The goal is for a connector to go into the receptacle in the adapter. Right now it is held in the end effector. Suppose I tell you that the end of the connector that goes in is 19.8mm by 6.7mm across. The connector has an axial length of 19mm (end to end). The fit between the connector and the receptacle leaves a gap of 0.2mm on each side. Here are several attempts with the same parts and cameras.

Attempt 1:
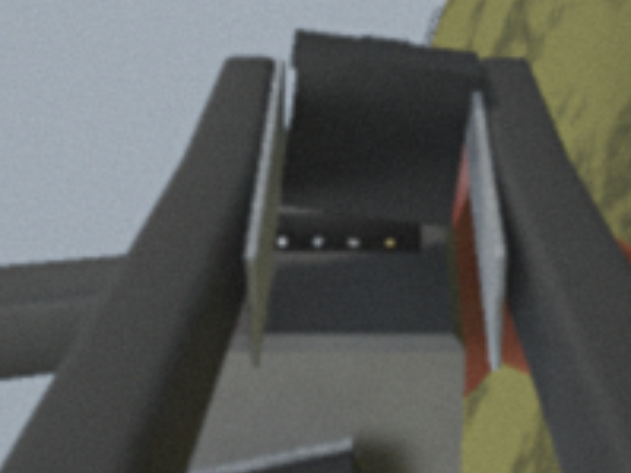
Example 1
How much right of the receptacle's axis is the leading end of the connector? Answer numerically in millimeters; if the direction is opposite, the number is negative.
3

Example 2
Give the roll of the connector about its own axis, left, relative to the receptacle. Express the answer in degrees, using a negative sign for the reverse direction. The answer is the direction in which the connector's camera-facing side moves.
0

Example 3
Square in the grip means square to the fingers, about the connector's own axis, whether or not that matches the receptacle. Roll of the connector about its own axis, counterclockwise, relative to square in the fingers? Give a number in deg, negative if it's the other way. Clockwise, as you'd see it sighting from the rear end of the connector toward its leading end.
1

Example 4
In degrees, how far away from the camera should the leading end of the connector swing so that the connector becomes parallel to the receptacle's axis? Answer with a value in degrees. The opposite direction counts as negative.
8

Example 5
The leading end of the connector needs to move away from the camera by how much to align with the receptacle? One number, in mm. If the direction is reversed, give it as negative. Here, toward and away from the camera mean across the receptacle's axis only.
0

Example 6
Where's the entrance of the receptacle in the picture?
(335, 231)

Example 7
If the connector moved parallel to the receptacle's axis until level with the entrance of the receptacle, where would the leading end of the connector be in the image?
(364, 233)

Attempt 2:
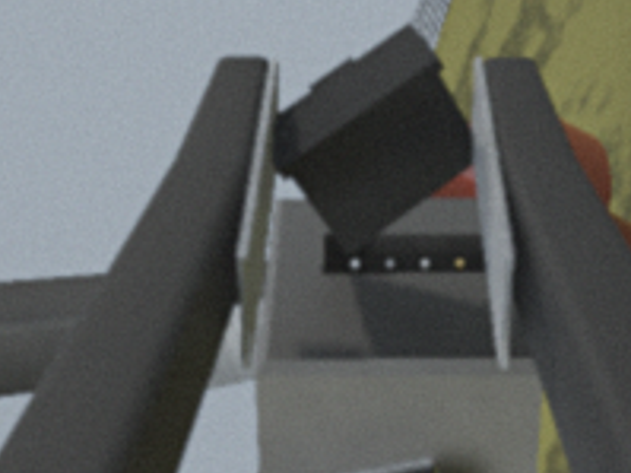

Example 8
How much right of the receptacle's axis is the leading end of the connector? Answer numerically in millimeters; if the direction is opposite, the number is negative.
0

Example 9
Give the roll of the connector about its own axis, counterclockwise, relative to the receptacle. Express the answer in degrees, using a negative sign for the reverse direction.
23

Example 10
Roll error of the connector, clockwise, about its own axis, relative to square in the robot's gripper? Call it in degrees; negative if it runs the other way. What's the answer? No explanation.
-27

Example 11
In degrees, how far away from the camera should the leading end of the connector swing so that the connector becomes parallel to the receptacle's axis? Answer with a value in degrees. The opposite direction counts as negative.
-19

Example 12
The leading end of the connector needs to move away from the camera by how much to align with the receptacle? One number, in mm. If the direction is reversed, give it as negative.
-2

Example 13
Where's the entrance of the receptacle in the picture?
(407, 253)

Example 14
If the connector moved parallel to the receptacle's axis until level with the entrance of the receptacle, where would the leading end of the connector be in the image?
(406, 239)

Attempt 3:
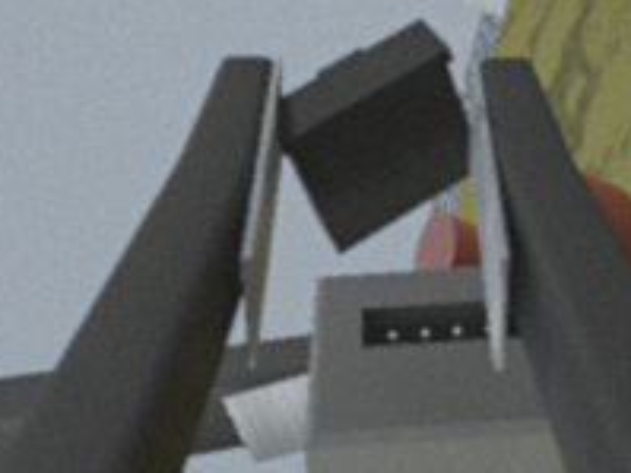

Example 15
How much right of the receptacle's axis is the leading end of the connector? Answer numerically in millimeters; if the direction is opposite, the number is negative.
-3

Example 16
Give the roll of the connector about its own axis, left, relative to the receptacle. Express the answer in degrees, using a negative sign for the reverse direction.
-24

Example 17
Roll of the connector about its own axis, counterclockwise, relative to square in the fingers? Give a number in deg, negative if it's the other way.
26

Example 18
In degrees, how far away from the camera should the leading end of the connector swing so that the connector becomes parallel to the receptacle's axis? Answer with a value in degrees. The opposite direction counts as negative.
-10

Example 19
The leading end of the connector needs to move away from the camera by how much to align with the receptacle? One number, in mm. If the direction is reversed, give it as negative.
6

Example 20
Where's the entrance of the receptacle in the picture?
(440, 322)

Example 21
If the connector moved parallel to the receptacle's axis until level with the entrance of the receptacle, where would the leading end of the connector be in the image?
(416, 355)

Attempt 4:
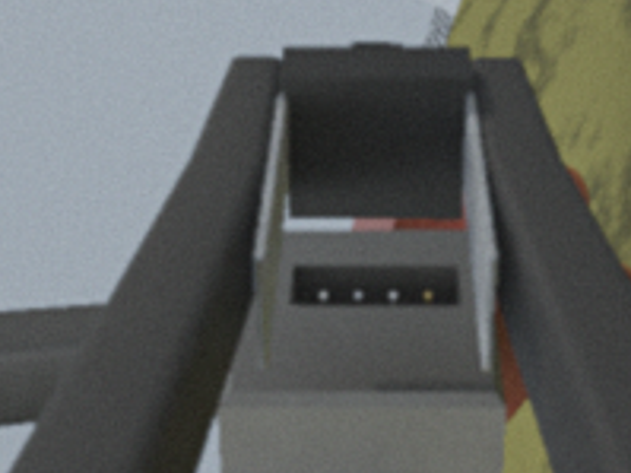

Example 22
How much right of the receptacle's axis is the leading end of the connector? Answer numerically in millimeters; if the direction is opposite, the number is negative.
0

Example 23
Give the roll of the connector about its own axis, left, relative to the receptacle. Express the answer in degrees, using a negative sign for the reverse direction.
0

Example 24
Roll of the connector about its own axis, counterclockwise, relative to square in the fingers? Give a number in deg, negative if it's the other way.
0

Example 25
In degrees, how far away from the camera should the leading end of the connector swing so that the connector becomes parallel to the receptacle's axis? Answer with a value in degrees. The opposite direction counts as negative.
0

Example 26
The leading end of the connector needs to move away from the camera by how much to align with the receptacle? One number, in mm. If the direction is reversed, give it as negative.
0

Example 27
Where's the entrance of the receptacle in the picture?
(375, 284)

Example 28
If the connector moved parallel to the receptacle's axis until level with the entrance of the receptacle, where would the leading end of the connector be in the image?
(375, 284)

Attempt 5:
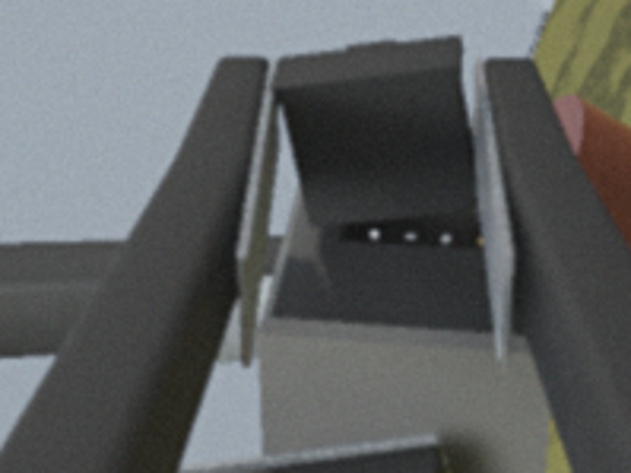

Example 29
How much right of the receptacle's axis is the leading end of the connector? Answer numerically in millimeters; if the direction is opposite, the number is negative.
-4

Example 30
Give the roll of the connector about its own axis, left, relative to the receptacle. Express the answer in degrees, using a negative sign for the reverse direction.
0

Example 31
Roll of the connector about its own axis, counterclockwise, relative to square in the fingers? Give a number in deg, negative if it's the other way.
-6

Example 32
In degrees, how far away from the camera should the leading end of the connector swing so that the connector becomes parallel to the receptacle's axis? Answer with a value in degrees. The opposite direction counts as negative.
1

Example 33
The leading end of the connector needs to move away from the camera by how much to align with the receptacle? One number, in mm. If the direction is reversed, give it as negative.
0

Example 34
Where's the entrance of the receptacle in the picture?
(428, 226)

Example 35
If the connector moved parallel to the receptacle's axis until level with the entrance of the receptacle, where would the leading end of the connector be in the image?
(396, 223)

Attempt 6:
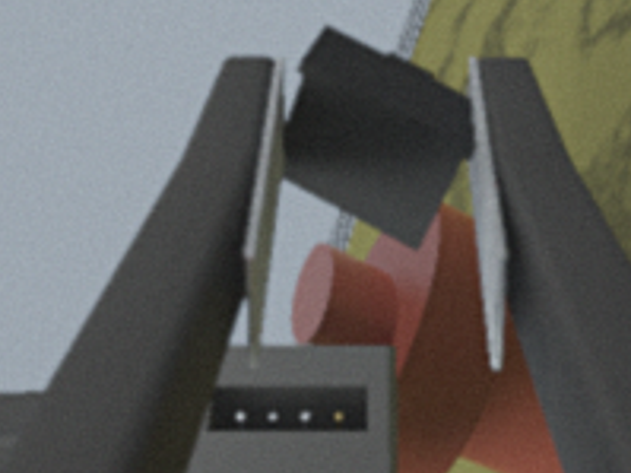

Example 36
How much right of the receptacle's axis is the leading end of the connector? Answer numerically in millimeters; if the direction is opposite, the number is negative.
8

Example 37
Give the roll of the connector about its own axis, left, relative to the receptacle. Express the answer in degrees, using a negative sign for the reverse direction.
20

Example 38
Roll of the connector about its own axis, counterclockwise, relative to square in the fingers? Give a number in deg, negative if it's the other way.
-22

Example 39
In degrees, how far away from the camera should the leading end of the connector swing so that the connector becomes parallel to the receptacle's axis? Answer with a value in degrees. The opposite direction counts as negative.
-12

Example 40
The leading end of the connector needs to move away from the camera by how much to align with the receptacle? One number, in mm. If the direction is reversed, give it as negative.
-1

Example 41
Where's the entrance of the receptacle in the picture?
(289, 408)

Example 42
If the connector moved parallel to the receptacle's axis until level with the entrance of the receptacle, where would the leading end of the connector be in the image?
(353, 398)

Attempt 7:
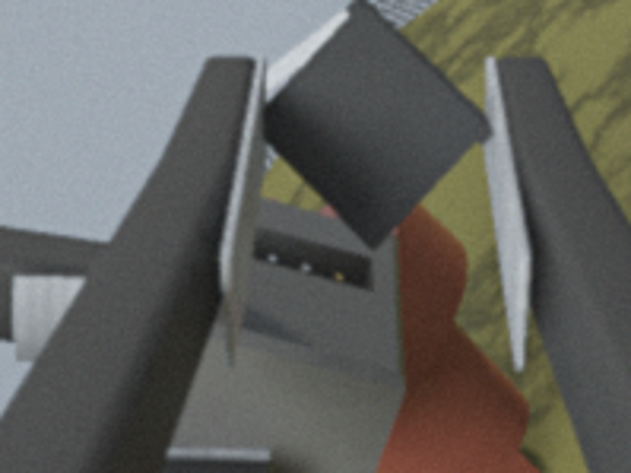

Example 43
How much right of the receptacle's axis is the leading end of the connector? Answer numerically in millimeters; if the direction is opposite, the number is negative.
0

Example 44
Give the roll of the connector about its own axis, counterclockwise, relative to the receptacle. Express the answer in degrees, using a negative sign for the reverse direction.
-19

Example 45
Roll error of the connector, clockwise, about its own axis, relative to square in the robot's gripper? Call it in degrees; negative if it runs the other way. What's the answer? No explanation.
11

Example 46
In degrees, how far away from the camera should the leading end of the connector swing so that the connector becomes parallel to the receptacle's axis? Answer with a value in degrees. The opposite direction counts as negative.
13

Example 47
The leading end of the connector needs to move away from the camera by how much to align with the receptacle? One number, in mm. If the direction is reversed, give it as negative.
5

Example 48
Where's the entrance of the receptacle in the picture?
(293, 252)

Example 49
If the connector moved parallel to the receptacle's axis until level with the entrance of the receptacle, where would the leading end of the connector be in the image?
(283, 275)

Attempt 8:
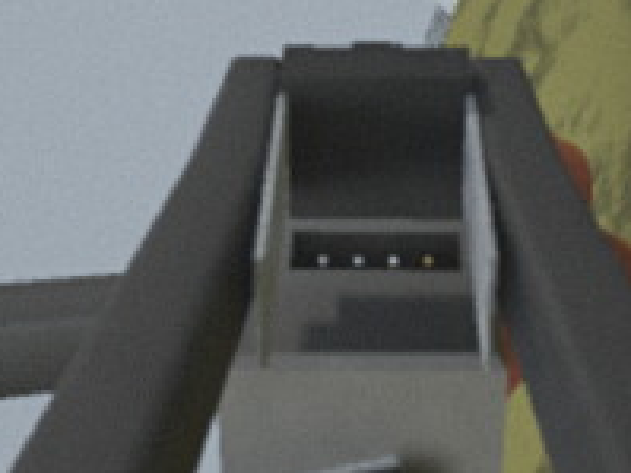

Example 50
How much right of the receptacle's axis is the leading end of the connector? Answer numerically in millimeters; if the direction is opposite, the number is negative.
0

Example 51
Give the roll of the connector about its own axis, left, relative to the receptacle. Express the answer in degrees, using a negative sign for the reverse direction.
0

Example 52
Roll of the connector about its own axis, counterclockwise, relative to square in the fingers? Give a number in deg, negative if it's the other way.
0

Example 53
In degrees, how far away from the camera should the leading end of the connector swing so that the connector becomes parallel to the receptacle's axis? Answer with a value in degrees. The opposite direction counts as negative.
0

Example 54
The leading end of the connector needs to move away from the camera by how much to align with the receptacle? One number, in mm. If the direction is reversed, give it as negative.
0

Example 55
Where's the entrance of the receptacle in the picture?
(375, 250)

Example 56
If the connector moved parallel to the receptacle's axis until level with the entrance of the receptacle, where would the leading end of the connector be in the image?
(375, 250)
